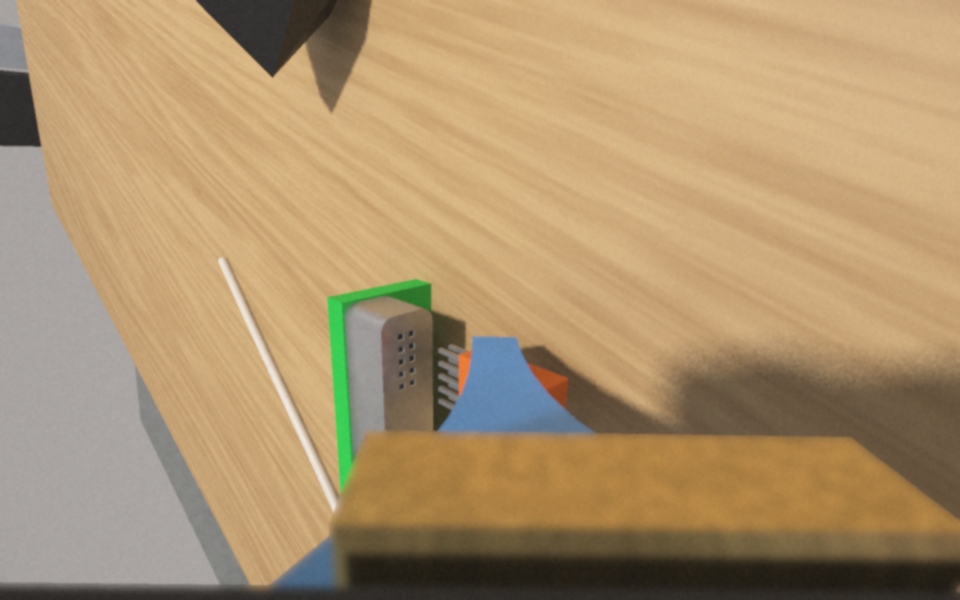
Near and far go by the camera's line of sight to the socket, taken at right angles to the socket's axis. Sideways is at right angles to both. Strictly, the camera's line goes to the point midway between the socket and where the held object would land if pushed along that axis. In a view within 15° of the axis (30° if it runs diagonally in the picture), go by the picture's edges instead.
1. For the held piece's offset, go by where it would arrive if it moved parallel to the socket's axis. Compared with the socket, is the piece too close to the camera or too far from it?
Too far
